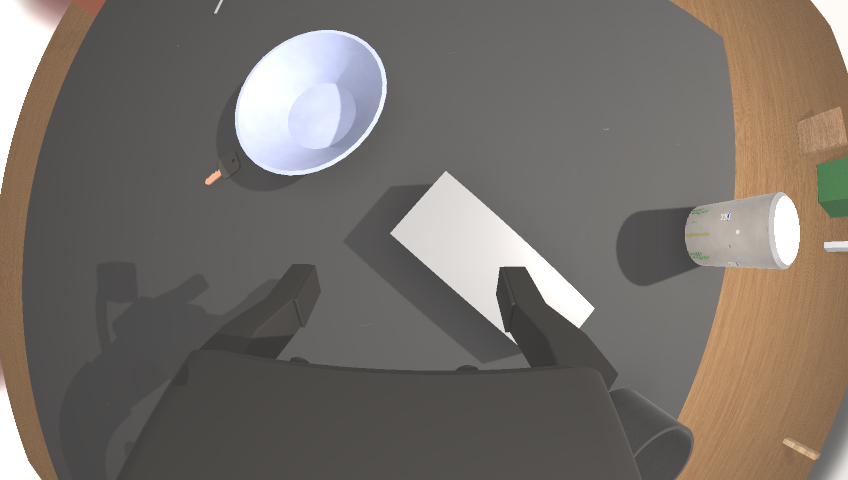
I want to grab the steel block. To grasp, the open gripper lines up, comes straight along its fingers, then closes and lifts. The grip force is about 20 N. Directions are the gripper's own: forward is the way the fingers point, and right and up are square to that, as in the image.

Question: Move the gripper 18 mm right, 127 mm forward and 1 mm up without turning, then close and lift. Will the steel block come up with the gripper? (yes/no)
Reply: no

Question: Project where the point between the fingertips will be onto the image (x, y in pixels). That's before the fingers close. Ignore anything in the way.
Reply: [443, 178]

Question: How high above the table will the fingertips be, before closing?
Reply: 42 mm

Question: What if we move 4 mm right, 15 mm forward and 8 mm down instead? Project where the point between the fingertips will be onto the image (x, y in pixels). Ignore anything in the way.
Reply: [418, 277]

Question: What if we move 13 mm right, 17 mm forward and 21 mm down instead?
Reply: [437, 296]

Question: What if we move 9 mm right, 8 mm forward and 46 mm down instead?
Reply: [429, 346]

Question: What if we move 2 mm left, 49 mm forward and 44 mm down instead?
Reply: [411, 292]

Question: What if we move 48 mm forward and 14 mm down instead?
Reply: [413, 250]

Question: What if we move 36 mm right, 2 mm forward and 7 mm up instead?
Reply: [499, 263]

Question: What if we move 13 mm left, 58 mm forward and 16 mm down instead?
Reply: [392, 243]

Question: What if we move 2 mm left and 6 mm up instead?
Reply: [400, 268]
